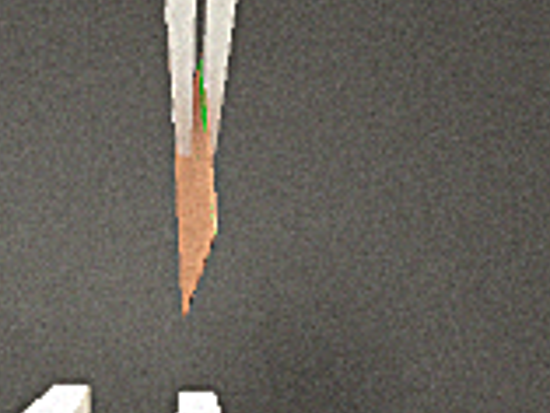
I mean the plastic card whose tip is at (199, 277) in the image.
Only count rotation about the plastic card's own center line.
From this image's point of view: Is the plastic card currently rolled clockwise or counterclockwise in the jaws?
clockwise
